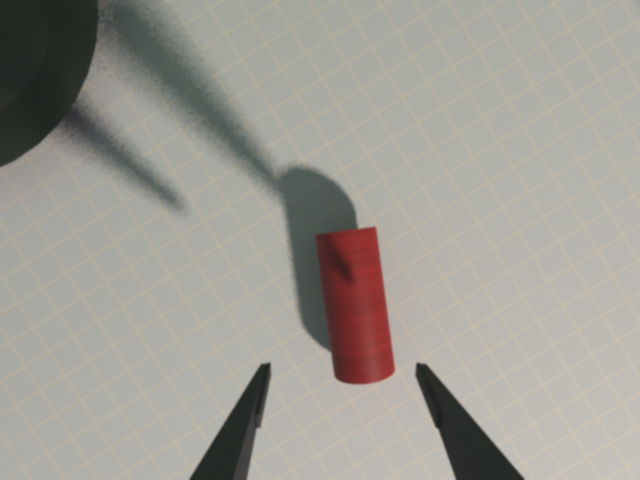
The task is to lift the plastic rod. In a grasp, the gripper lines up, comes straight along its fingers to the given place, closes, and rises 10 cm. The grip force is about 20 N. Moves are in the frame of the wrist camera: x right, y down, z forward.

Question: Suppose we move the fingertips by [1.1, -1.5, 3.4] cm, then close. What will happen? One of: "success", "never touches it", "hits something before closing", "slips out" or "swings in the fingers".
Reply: slips out
